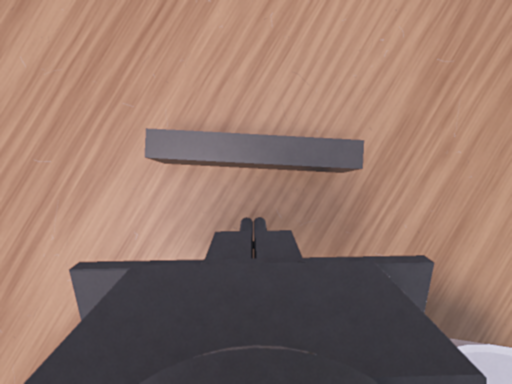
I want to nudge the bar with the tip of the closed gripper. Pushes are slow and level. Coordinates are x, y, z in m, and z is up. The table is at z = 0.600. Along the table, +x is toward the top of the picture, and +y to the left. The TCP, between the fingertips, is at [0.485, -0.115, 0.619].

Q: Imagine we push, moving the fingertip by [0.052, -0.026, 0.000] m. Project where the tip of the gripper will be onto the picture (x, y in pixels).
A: [293, 142]

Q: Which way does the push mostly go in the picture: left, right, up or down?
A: up

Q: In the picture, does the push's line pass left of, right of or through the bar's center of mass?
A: Right of it

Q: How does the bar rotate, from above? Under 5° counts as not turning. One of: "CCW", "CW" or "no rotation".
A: CCW

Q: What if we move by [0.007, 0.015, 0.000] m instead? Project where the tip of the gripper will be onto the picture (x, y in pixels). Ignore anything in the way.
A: [229, 213]

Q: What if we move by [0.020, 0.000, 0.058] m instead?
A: [253, 194]

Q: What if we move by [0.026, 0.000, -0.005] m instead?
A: [253, 183]
